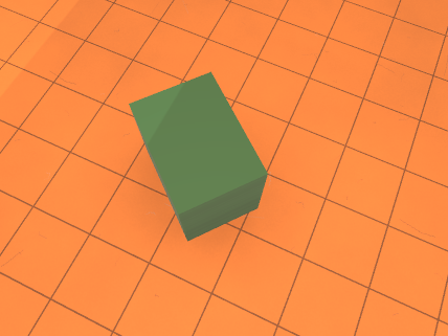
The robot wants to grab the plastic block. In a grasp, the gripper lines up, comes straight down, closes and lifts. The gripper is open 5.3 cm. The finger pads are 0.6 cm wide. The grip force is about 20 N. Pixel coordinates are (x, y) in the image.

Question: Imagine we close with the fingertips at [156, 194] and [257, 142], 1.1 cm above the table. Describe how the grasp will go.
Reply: It's held firmly, and lifts cleanly.
